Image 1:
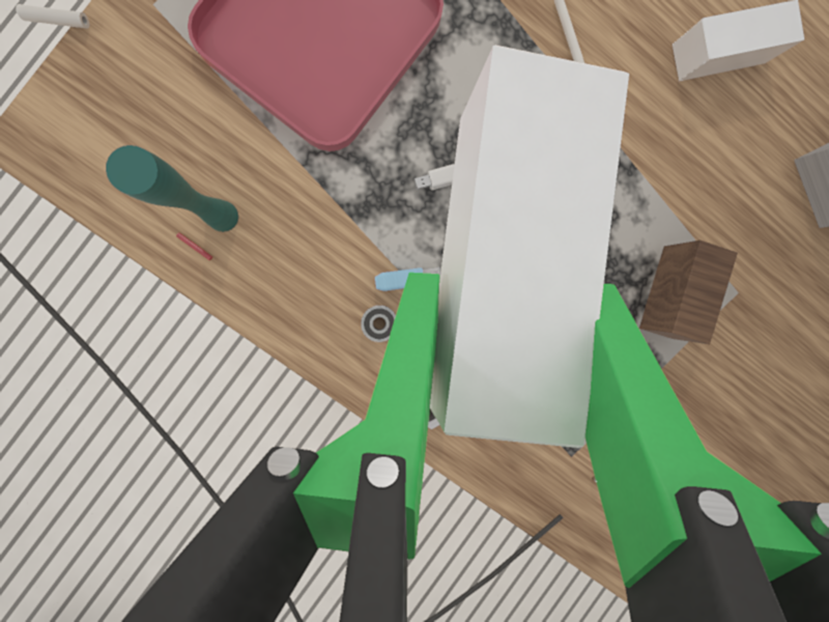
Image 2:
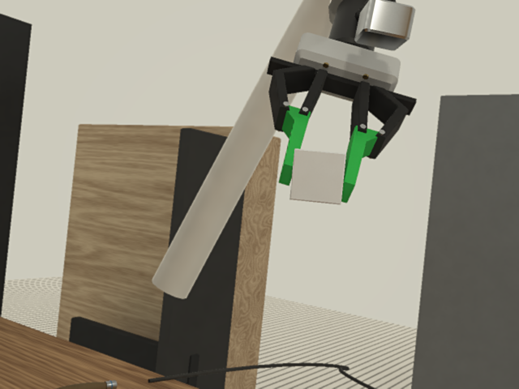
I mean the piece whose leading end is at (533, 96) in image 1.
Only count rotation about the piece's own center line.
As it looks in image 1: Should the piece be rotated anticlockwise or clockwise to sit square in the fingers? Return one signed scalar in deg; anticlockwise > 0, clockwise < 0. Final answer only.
11
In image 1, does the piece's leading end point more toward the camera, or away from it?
Away
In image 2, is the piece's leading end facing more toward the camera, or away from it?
Toward
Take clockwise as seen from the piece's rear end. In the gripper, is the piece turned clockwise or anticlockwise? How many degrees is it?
11° clockwise
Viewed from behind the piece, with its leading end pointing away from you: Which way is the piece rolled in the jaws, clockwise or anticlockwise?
Clockwise
